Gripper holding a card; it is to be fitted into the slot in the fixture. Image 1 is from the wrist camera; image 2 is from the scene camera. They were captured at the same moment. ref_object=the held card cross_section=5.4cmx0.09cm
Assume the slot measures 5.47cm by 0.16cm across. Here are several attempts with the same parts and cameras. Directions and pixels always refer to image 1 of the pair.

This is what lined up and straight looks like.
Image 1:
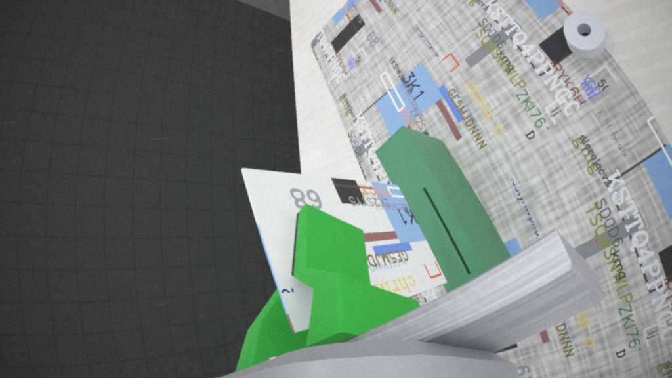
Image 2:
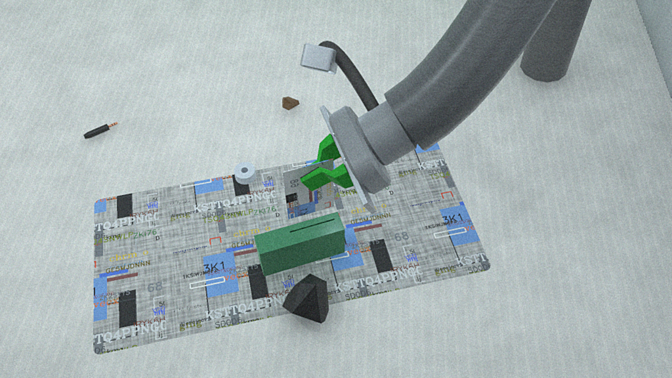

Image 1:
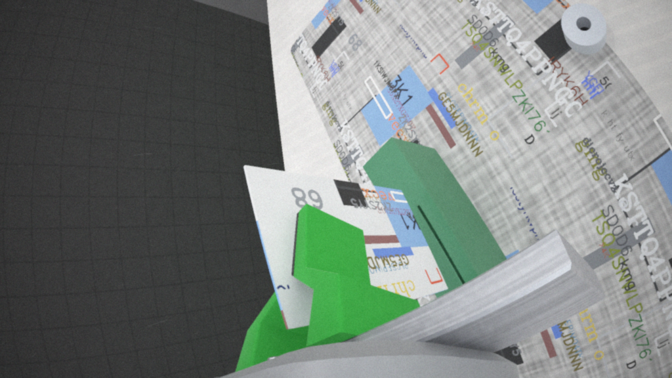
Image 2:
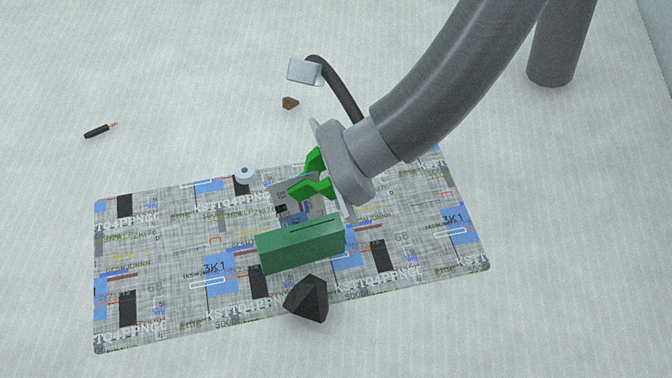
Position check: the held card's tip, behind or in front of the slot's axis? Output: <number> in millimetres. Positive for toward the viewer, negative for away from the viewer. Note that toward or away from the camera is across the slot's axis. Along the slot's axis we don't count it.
-2.6
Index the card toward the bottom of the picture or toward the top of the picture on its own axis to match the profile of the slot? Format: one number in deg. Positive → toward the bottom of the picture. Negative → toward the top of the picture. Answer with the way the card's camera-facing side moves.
-2
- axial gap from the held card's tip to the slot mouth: 13.1 mm

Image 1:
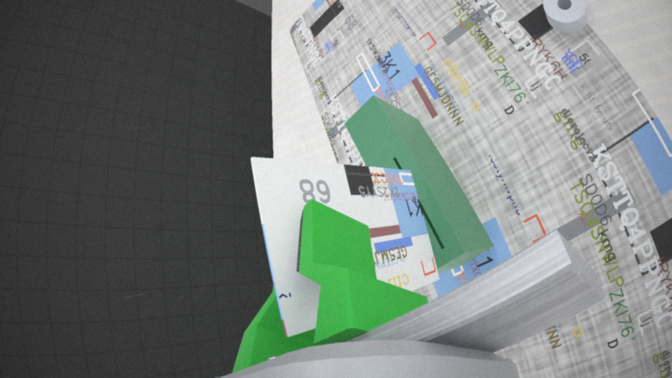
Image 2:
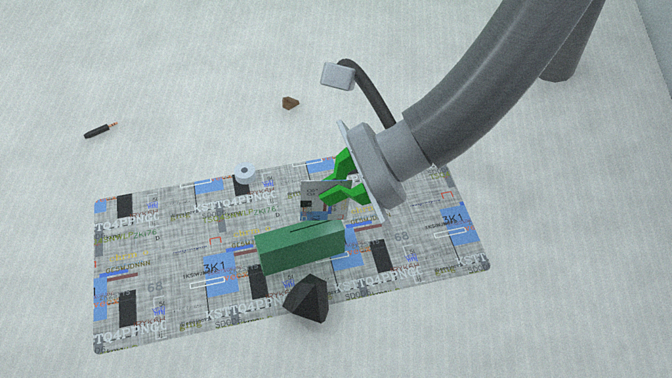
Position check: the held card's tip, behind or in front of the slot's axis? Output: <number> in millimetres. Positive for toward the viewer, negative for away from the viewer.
7.9
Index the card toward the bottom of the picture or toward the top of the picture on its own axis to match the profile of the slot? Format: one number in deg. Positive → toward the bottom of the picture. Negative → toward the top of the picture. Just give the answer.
-15
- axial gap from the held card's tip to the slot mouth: 5.3 mm

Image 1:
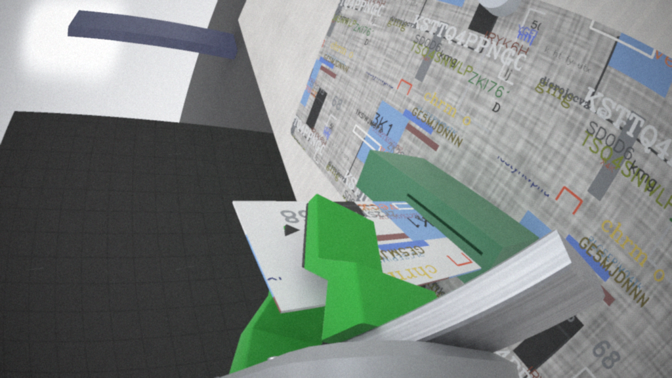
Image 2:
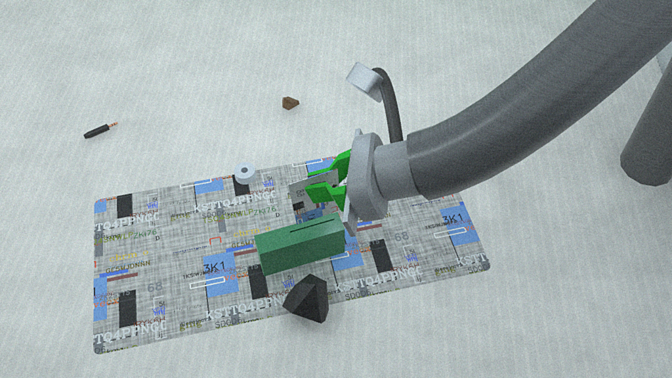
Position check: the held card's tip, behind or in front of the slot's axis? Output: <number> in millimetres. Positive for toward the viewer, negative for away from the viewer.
7.3
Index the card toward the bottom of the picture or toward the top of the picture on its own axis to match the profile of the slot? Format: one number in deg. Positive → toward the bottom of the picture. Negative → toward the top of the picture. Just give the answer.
0
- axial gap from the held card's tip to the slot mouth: 12.7 mm
